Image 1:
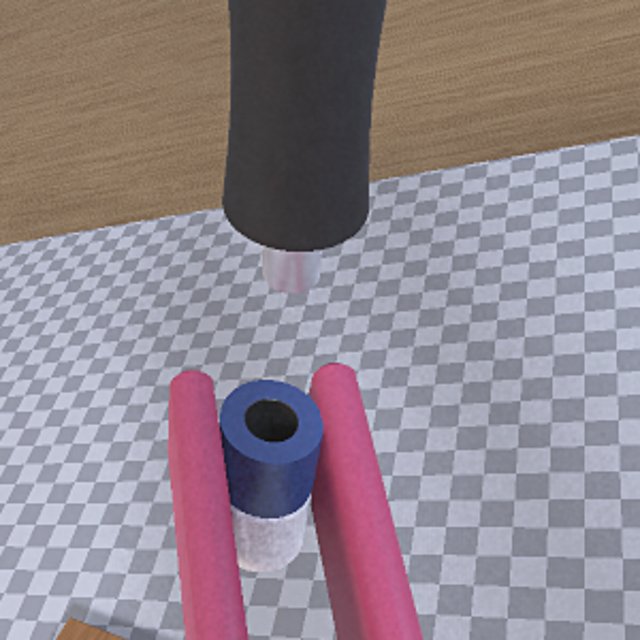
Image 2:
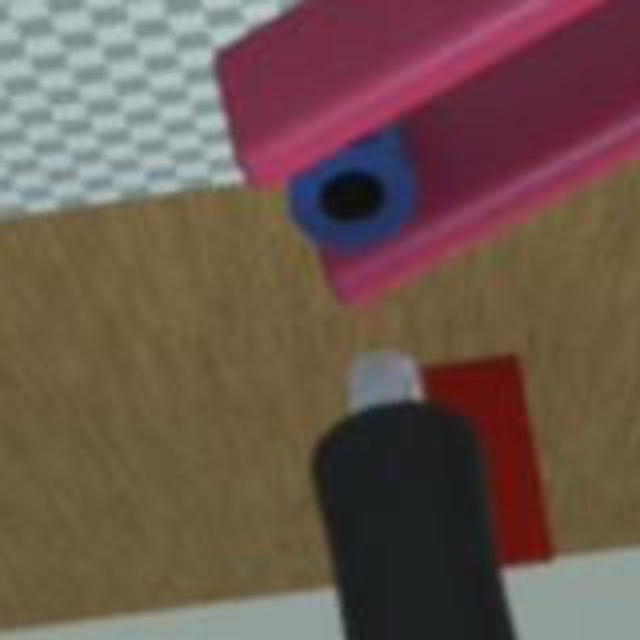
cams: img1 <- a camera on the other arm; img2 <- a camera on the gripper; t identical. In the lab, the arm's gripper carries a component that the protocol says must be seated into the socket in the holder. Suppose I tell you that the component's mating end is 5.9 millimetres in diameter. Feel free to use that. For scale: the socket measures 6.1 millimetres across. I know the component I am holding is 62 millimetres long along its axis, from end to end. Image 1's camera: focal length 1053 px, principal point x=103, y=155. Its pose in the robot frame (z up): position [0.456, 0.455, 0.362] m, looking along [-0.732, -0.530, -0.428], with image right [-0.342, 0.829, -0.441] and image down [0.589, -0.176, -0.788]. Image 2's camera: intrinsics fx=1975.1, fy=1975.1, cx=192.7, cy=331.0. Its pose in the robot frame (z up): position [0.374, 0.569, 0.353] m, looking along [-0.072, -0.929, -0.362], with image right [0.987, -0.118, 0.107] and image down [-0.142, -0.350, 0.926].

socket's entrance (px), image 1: x=271, y=420
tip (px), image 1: x=290, y=274
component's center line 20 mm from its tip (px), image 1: x=299, y=119
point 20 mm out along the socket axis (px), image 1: x=287, y=301
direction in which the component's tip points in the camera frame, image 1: [0.07, 0.78, 0.62]
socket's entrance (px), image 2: x=352, y=197
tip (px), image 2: x=380, y=372
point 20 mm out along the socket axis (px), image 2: x=375, y=340
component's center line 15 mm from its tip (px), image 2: x=405, y=508
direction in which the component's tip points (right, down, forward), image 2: [-0.06, -0.70, 0.71]
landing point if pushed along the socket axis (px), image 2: x=352, y=197
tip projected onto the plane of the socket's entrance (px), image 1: x=271, y=420
